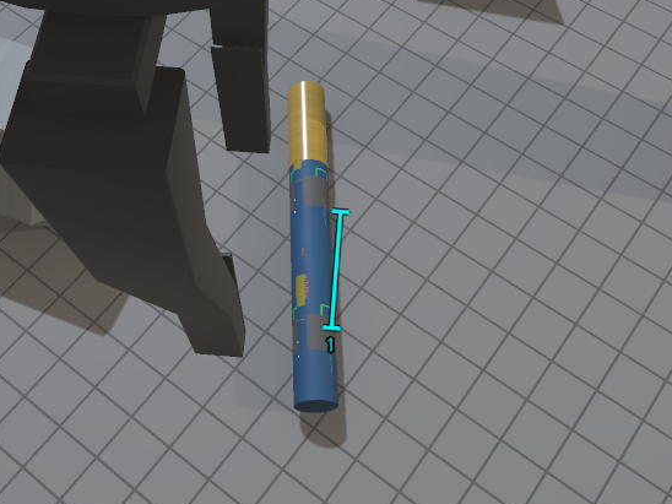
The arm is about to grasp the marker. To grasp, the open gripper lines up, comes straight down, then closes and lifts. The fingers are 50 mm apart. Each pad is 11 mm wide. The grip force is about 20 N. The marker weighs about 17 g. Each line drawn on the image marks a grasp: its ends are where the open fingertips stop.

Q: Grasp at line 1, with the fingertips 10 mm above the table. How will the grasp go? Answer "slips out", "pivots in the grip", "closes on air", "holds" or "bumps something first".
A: bumps something first
